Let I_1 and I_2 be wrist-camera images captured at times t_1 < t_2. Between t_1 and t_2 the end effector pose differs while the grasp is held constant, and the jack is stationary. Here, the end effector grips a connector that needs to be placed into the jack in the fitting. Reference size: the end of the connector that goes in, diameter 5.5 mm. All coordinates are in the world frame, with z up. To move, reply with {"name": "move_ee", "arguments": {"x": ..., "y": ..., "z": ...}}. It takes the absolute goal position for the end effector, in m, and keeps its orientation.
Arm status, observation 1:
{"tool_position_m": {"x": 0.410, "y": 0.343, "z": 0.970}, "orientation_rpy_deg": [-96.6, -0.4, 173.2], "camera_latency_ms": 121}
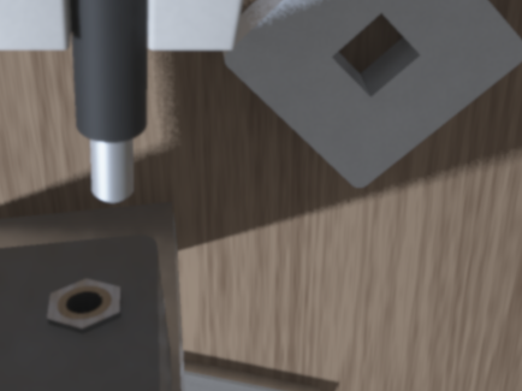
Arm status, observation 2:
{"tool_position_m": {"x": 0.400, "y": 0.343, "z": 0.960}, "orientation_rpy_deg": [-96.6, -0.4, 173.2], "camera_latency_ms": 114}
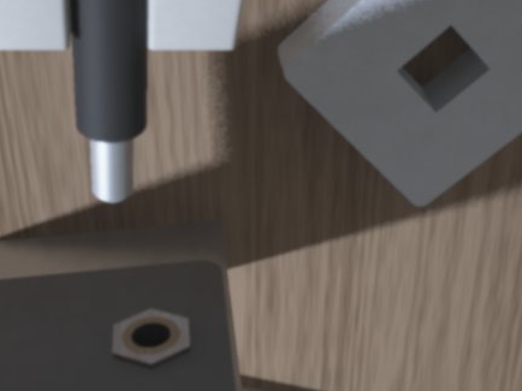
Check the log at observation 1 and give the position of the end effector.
{"x": 0.410, "y": 0.343, "z": 0.970}
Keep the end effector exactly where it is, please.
{"name": "move_ee", "arguments": {"x": 0.400, "y": 0.343, "z": 0.960}}
